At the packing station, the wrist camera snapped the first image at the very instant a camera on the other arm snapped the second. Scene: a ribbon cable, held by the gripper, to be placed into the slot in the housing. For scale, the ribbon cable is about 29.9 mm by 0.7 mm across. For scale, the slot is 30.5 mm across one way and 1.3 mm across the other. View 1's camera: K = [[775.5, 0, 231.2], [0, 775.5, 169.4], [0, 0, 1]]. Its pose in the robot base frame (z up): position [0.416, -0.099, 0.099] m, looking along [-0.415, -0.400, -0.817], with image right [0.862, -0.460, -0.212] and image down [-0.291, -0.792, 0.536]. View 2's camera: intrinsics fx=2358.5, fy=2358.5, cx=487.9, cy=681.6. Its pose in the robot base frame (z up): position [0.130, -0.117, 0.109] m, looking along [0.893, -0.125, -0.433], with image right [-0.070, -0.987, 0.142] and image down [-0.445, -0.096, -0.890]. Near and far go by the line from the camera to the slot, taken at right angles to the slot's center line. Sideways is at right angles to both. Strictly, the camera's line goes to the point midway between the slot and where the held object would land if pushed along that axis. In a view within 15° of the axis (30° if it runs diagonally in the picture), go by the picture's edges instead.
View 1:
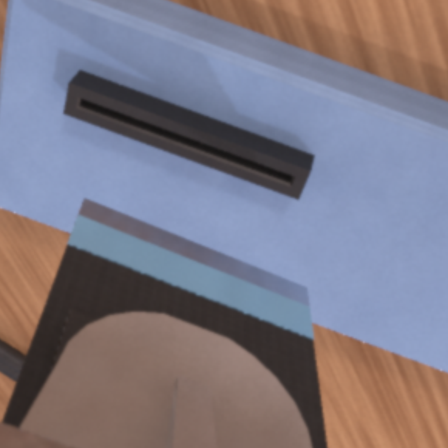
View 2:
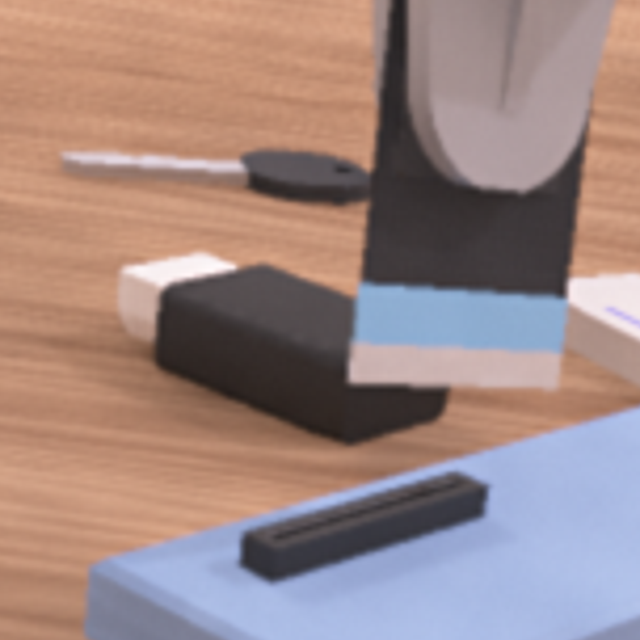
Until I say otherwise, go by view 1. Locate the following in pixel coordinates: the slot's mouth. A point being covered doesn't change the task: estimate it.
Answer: x=184, y=142
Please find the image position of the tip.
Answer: x=198, y=245
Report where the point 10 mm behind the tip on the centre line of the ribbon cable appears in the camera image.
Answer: x=193, y=294
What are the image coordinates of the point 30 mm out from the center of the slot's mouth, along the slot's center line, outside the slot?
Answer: x=108, y=289
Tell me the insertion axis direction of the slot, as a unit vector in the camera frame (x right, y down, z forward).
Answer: [0.21, -0.54, 0.82]
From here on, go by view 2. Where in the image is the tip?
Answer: x=456, y=385
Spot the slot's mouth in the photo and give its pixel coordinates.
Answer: x=371, y=507
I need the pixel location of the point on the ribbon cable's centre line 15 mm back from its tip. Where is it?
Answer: x=473, y=244
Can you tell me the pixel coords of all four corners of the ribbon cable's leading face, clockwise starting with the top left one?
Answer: x=352, y=381, x=549, y=387, x=553, y=388, x=356, y=382
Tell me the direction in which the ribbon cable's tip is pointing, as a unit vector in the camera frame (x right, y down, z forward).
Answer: [-0.12, 0.97, 0.21]
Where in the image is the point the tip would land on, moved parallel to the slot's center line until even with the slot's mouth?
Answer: x=439, y=507
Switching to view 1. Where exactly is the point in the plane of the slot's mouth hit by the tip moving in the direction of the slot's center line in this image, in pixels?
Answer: x=223, y=182
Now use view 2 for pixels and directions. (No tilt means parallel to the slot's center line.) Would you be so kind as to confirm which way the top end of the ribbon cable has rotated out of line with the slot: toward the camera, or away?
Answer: Away
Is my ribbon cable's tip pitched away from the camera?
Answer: No.
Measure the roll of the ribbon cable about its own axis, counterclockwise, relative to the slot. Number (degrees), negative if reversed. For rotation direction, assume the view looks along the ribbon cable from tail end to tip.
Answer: -9
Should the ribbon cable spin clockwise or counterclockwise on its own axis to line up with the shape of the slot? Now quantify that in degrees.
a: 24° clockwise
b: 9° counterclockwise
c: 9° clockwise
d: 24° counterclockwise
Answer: b
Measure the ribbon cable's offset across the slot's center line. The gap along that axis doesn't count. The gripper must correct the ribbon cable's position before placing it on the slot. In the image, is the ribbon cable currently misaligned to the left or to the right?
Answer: To the right
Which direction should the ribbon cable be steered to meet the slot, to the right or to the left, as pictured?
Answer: It should be steered to the left.
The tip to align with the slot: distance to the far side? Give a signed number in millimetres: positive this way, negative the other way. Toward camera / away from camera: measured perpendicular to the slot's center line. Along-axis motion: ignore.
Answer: -2.7
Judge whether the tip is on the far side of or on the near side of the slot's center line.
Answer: Far side
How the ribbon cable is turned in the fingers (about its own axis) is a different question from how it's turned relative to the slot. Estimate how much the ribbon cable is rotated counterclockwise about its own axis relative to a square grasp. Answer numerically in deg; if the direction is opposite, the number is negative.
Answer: 0
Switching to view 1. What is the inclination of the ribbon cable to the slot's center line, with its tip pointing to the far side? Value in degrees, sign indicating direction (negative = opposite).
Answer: 10
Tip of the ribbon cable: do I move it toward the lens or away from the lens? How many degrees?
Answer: Toward the lens, 10°
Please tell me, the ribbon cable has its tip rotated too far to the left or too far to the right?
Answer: Too far to the left.
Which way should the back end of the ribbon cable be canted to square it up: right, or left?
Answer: It should be canted left.
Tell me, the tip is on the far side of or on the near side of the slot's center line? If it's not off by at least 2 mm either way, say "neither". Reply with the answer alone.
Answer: Far side
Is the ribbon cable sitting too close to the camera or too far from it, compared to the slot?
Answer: Too far
